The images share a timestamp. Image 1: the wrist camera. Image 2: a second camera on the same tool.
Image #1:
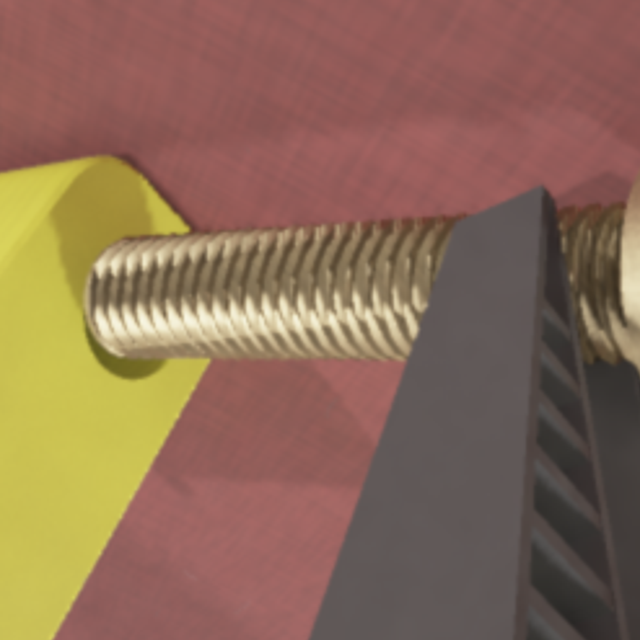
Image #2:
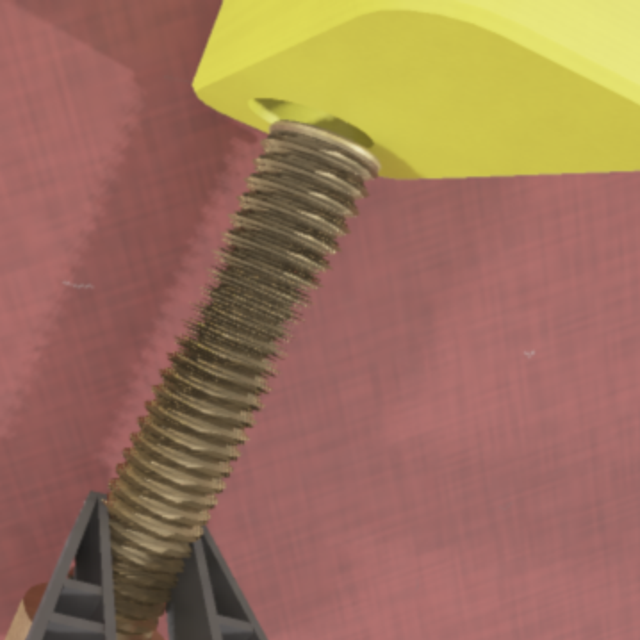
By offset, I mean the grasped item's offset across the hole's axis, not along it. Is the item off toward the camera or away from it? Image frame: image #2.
away
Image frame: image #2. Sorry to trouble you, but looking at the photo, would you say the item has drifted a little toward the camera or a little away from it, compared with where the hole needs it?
away
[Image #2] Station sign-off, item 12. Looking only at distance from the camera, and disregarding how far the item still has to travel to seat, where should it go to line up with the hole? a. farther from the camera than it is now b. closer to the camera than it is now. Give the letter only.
b
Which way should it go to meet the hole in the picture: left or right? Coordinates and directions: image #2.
Left
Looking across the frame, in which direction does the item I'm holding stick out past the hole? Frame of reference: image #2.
To the right.
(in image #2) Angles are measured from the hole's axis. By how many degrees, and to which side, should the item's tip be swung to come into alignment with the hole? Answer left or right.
3 degrees, left
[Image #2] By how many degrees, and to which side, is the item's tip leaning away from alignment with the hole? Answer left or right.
3 degrees, right
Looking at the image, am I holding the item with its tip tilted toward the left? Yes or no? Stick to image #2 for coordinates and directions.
No
